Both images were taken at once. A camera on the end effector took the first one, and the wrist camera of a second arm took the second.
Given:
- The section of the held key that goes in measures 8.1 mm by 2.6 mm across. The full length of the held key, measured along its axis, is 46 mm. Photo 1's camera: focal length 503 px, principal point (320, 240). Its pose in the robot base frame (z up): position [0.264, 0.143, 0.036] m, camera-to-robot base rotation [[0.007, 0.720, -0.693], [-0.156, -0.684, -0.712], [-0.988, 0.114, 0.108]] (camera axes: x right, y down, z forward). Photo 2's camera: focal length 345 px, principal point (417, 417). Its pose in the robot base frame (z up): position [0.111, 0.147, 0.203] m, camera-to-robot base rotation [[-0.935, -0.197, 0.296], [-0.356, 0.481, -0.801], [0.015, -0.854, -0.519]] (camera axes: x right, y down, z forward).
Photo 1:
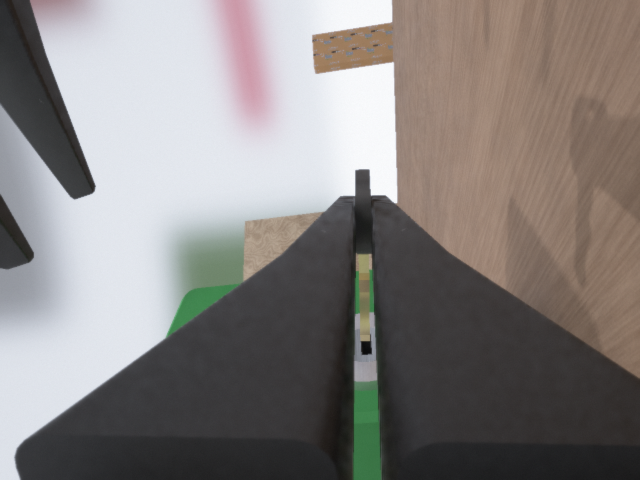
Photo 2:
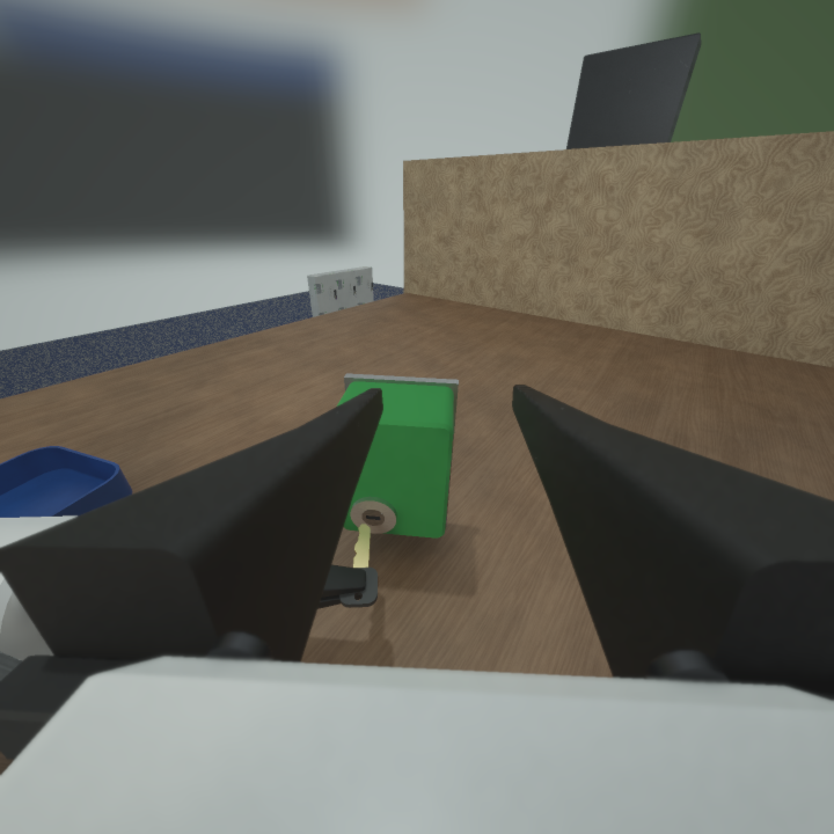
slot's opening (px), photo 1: (366, 344)
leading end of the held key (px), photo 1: (365, 338)
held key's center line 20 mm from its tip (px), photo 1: (364, 272)
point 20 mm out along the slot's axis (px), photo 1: (358, 288)
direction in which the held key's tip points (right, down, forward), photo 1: [0.05, 0.93, 0.37]
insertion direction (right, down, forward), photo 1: [0.15, 0.85, 0.51]
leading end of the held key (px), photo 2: (363, 525)
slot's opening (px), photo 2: (373, 517)
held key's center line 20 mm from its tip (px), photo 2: (361, 556)
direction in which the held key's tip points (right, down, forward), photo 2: [-0.06, -0.60, 0.80]
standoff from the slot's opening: 6 mm
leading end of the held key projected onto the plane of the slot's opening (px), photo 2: (366, 517)
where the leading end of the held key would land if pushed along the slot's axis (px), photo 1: (367, 355)

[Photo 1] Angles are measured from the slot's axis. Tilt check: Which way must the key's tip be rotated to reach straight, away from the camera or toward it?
The tip must be rotated 9° away from the camera.

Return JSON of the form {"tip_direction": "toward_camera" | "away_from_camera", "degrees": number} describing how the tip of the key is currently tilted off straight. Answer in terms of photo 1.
{"tip_direction": "toward_camera", "degrees": 9}

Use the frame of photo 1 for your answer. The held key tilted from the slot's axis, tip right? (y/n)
no

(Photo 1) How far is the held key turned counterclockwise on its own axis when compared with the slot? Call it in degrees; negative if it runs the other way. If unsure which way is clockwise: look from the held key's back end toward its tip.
-1

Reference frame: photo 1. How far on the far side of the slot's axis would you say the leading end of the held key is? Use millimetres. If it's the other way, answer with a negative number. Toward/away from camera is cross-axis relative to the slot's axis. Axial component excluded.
-4

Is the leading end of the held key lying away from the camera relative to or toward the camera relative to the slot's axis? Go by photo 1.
toward
